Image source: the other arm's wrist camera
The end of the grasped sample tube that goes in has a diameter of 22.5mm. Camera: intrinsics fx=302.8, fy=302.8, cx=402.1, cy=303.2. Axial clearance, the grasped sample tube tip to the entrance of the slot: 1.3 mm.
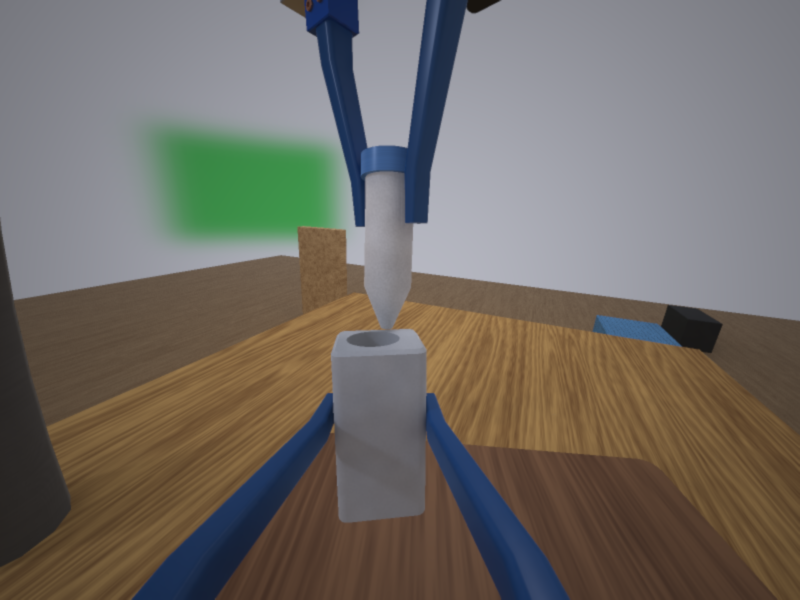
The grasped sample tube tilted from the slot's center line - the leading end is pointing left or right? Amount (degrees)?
2° left
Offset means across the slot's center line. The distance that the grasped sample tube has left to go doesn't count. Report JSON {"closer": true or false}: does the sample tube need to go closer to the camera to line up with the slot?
{"closer": true}
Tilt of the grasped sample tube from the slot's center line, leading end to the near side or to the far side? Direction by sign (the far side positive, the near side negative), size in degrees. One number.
-2
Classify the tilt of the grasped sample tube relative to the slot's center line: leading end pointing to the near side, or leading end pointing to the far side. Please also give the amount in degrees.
2° to the near side
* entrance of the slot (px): (373, 338)
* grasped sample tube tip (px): (386, 327)
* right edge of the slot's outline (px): (399, 337)
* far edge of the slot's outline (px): (373, 331)
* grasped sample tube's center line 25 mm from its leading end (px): (387, 276)
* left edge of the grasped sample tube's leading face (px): (380, 327)
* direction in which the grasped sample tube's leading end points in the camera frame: [-0.03, 0.99, 0.13]
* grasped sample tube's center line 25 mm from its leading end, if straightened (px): (385, 276)
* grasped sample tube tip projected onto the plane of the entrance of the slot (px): (386, 330)
